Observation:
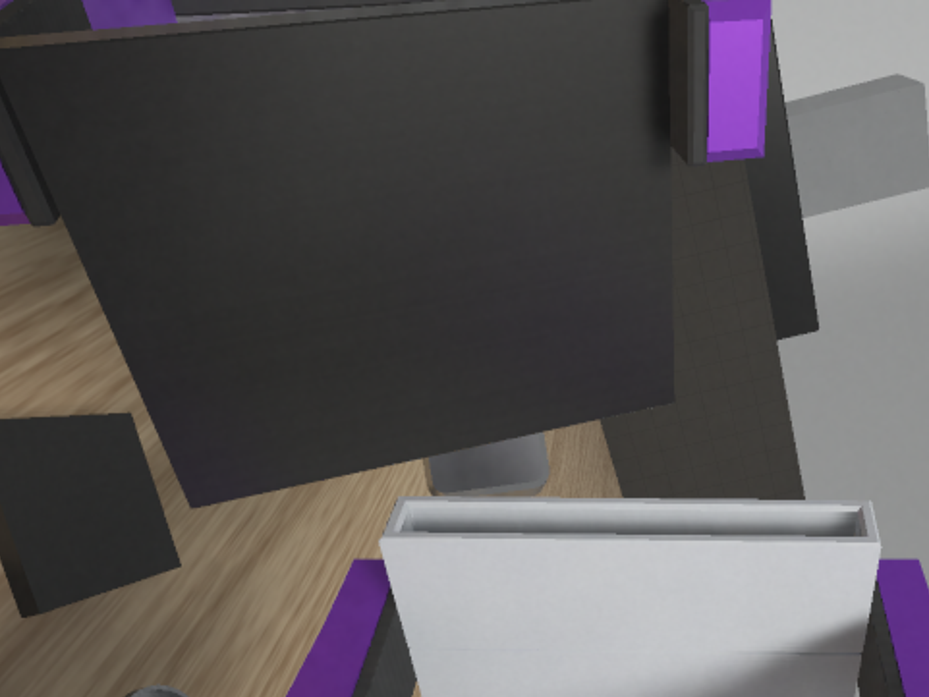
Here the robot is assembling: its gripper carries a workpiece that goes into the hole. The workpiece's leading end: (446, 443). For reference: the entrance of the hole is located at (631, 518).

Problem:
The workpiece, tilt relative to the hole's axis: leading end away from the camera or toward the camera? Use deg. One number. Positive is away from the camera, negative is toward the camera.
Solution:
0
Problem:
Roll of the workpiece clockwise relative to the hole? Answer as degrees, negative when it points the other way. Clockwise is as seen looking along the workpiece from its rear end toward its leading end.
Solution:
-23
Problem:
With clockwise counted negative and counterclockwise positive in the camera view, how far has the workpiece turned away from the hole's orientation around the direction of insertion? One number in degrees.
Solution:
+23°
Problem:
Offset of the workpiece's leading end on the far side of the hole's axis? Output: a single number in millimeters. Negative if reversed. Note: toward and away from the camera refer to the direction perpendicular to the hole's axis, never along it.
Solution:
6
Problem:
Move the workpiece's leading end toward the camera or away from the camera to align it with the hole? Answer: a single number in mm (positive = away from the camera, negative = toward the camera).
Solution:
-6
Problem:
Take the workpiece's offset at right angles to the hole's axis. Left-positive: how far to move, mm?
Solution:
-22 mm
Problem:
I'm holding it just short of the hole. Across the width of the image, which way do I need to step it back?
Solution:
To the right.
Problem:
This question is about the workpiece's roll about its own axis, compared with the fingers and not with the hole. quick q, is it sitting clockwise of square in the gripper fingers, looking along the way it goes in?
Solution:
no
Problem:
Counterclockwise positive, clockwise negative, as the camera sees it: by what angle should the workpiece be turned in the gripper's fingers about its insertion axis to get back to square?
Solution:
-7°
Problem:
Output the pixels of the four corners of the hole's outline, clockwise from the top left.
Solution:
(408, 503), (857, 508), (863, 533), (398, 529)
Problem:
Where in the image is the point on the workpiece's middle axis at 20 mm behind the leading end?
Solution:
(415, 291)
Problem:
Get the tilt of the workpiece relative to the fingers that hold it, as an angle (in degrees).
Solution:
90
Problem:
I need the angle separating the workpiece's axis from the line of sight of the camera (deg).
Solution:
58
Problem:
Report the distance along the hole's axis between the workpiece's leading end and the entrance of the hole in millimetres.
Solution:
11 mm
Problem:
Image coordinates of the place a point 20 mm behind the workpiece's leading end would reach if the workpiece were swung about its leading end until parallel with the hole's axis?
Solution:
(416, 291)
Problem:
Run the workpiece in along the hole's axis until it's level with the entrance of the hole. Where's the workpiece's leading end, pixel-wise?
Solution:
(460, 511)
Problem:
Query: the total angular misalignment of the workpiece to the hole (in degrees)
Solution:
0
